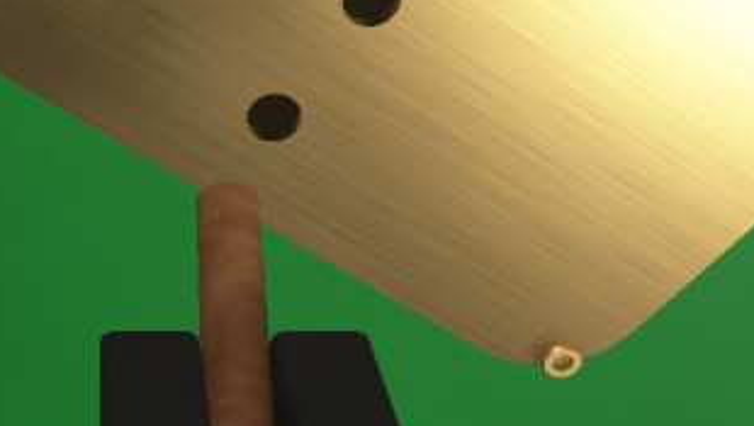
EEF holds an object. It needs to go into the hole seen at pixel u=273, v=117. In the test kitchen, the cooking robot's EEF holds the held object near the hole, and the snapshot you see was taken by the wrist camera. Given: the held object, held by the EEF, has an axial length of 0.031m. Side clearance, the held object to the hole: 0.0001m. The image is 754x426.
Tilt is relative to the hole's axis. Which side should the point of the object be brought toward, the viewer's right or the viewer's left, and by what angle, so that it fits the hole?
The viewer's left, 4°
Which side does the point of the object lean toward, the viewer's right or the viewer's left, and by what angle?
The viewer's right, 4°
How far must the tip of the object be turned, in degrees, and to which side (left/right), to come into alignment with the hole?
4 degrees, left
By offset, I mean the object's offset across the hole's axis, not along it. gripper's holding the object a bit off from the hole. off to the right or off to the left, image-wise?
to the left
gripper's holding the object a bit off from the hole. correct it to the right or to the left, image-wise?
to the right
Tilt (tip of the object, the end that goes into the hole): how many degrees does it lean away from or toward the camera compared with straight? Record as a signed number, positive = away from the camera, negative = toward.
-20°
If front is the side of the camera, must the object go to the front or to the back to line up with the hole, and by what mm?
To the back, 5.4 mm.
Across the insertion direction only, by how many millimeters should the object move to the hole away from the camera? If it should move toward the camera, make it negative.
+5.4 mm
